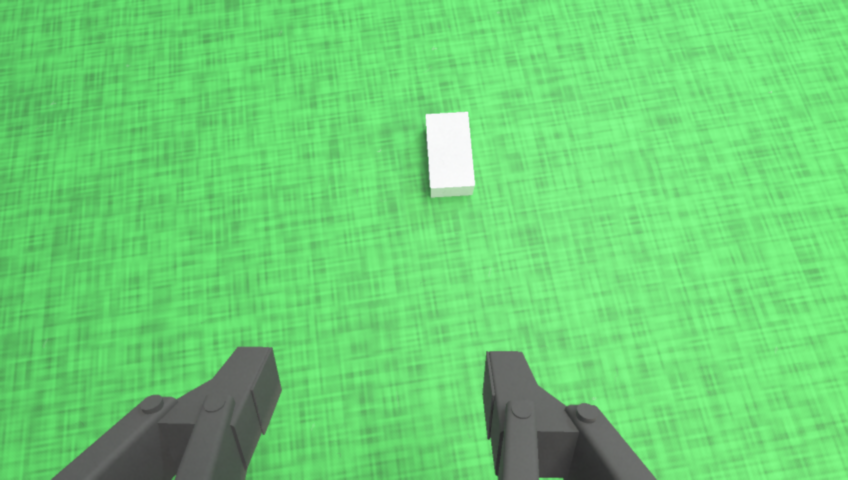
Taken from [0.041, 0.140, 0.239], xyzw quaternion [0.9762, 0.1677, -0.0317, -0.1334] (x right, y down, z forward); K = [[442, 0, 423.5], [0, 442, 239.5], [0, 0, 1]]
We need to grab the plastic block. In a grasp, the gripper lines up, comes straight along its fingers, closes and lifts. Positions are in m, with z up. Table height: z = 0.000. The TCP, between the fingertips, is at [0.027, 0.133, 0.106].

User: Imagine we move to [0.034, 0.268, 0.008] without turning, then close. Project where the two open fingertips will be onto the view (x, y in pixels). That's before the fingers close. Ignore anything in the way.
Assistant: [442, 144] and [546, 145]

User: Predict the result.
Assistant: A finger hits the plastic block on the way in.

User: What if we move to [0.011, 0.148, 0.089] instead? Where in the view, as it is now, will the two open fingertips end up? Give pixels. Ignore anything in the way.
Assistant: [269, 309] and [446, 311]

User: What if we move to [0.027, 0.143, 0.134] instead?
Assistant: [254, 331] and [510, 335]
